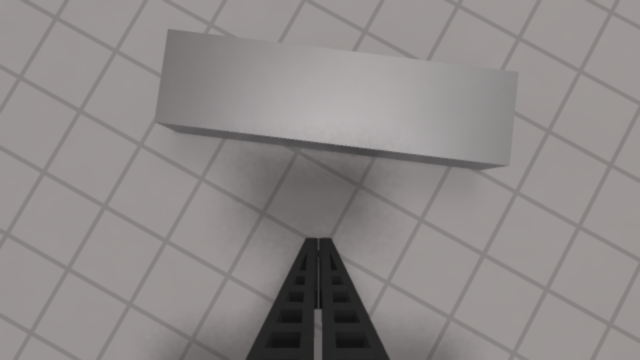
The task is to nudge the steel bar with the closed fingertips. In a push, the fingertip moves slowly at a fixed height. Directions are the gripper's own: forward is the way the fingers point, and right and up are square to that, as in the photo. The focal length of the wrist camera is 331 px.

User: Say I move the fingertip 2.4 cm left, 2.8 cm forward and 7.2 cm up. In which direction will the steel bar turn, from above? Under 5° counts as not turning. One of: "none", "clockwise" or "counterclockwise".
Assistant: clockwise

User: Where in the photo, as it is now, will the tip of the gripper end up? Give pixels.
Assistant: (265, 69)

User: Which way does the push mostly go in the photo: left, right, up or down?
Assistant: up

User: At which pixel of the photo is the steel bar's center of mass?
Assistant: (335, 104)

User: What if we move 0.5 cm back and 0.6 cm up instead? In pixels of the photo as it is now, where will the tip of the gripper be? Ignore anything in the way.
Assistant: (318, 239)

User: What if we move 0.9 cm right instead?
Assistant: (338, 246)

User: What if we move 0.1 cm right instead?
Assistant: (319, 246)
